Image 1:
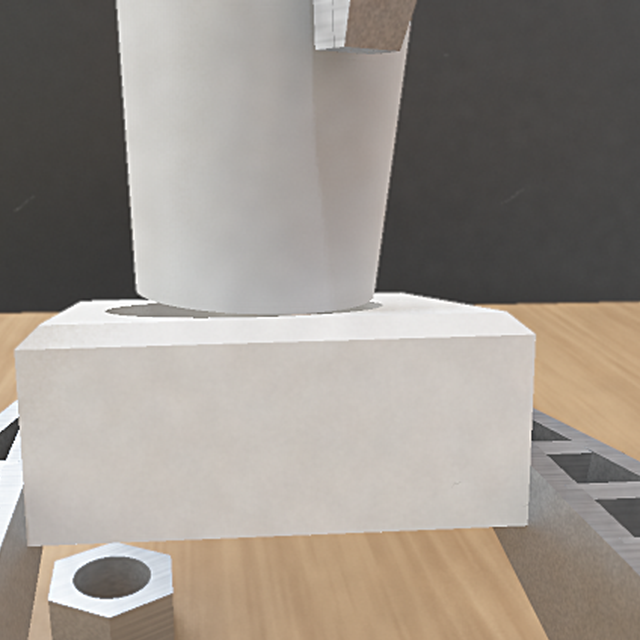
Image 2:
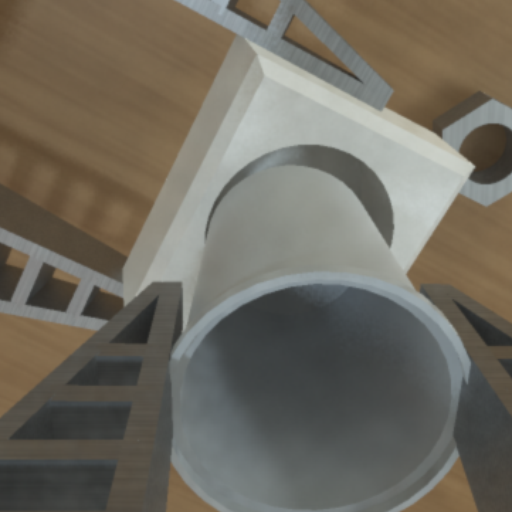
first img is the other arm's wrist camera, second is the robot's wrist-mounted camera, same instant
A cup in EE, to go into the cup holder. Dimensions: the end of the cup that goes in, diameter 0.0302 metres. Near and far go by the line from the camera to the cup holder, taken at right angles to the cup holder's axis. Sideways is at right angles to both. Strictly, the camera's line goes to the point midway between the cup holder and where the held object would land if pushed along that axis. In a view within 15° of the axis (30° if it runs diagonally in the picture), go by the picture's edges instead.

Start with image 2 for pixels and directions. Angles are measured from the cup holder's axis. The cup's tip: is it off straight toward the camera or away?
Away, by 5.1°.

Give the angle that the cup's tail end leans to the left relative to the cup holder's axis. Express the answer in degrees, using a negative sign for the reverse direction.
6.3

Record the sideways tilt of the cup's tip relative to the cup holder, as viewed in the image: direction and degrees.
Right, 6.3°
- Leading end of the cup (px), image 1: (254, 290)
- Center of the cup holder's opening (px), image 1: (243, 306)
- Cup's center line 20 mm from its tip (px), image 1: (260, 126)
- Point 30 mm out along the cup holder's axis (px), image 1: (238, 66)
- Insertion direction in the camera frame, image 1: [0.02, 0.98, 0.17]
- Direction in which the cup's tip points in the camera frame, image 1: [-0.02, 0.95, 0.30]
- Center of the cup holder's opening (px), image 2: (300, 238)
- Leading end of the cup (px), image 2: (289, 244)
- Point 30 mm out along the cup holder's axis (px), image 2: (342, 317)
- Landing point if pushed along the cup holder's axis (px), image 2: (286, 239)
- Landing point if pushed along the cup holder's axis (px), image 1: (255, 307)
